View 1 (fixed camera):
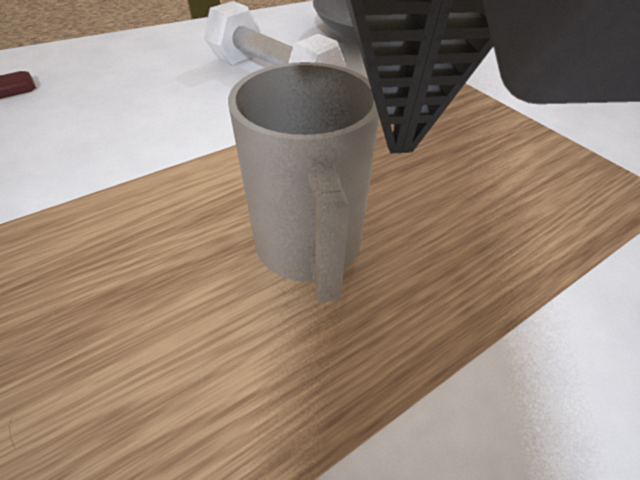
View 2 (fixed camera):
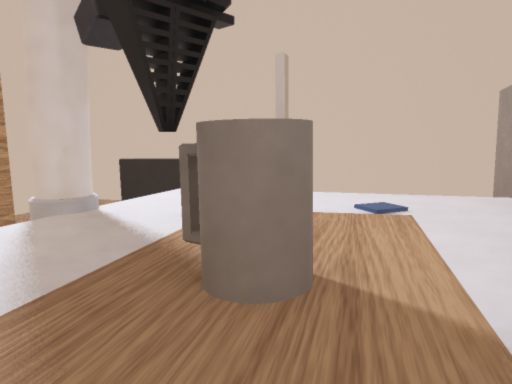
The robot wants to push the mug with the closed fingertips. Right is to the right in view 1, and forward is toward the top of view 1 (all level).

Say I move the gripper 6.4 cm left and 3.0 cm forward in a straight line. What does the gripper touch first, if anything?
The mug
